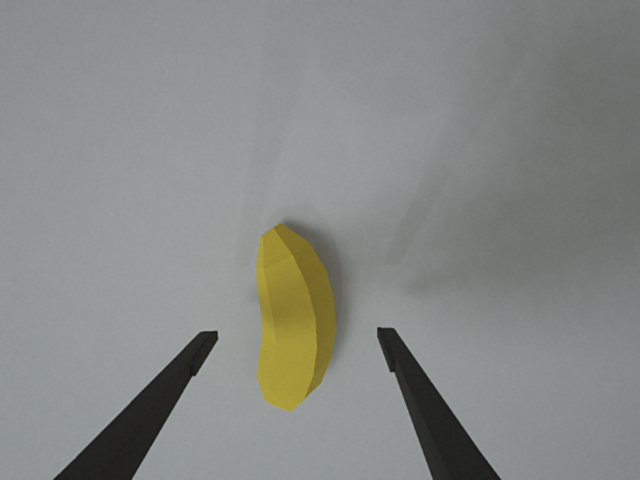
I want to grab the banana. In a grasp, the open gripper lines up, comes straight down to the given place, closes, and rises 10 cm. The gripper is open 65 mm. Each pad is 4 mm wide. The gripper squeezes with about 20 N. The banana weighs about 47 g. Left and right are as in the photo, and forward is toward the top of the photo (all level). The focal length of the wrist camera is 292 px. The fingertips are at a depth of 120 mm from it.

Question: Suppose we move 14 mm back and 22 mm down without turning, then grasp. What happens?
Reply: It's held firmly, and lifts cleanly.
